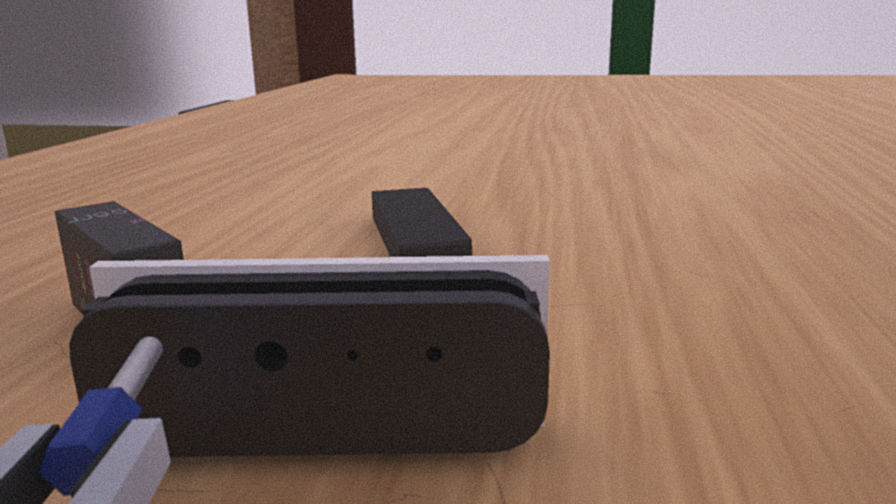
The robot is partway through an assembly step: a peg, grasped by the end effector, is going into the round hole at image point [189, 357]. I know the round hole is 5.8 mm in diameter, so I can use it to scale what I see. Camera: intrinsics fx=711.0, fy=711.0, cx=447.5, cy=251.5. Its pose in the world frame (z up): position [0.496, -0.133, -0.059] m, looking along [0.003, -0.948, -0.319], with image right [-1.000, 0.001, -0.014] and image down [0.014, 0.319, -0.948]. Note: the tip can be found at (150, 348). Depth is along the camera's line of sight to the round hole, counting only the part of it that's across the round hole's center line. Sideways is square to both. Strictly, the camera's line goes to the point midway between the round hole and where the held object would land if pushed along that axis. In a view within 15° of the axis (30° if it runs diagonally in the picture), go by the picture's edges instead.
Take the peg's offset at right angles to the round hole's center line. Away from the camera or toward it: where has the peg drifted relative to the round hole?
Toward it
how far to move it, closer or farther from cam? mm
farther, 3.6 mm
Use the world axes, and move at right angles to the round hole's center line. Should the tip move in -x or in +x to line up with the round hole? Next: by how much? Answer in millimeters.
-x, 3.8 mm
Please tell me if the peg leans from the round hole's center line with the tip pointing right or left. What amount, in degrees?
Left, 5°
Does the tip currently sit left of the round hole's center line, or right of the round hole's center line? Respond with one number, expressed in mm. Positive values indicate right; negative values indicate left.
-8.3
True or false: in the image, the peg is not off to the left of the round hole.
False
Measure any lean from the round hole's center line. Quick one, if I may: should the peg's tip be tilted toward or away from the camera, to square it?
Toward
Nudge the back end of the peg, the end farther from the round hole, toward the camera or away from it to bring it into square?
Away from it
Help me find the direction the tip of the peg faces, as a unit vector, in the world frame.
[0.13, -0.99, -0.01]
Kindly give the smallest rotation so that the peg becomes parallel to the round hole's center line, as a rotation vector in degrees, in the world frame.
[-1, 0, -7]
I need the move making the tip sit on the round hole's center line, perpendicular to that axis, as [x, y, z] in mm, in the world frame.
[-3.8, 0.0, -8.2]
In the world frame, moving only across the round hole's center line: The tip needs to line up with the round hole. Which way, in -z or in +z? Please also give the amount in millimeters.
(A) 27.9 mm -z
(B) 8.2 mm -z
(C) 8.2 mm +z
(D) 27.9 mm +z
B
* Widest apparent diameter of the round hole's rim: 24 px
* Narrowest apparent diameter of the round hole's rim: 21 px
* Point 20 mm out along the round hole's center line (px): (157, 400)
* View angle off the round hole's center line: 33°
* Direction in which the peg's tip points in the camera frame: [-0.13, -0.30, 0.94]
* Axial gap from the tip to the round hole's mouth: 11.4 mm
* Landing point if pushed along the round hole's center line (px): (169, 326)
